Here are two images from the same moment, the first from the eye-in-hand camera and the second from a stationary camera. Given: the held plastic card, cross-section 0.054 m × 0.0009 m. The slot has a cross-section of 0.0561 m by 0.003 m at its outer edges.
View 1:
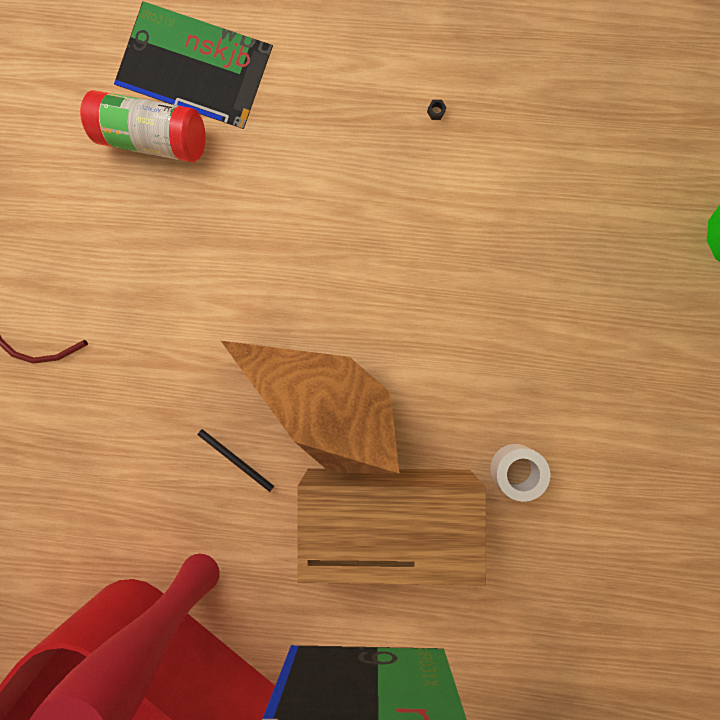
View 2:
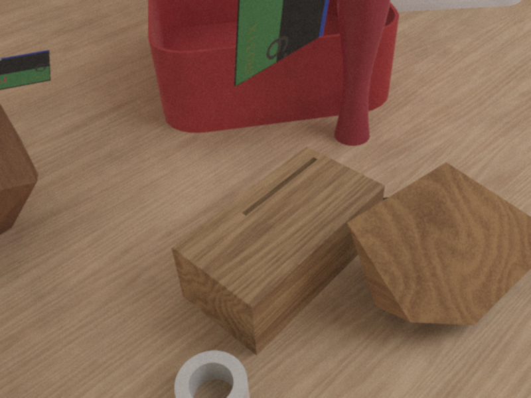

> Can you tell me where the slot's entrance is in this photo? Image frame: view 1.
[360, 563]
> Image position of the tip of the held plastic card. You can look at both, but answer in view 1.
[367, 647]
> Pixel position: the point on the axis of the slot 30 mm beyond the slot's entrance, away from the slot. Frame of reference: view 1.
[359, 594]
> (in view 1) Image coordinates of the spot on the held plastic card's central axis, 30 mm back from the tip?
[365, 699]
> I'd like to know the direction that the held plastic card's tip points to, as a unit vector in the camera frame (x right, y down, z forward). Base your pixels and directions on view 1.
[0.03, 0.16, 0.99]
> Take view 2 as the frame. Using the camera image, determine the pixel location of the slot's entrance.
[281, 184]
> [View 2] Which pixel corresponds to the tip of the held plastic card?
[281, 59]
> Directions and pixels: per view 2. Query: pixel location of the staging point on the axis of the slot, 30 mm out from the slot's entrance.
[280, 137]
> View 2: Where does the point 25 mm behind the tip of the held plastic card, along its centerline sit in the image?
[288, 2]
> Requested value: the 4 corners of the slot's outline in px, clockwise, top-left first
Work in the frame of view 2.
[241, 212], [313, 157], [317, 159], [246, 215]
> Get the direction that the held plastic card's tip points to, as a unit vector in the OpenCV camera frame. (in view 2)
[-0.08, 0.65, 0.76]
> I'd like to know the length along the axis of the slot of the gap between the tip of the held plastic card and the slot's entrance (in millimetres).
74.9 mm
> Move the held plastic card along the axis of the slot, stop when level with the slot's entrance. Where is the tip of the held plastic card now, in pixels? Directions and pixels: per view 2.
[284, 193]
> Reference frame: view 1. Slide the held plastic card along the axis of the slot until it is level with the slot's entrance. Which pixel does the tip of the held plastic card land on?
[368, 553]
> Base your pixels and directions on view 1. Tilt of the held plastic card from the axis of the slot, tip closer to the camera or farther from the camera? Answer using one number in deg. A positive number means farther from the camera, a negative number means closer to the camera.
9
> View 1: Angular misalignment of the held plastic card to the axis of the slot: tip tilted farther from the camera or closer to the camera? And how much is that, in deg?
Farther, 9 deg
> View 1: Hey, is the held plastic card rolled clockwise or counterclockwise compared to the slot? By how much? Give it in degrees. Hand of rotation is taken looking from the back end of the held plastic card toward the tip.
0 deg
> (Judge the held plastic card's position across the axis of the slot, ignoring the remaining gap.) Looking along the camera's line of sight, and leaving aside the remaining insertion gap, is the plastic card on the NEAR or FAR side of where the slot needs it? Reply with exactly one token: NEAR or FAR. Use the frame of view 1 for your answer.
NEAR
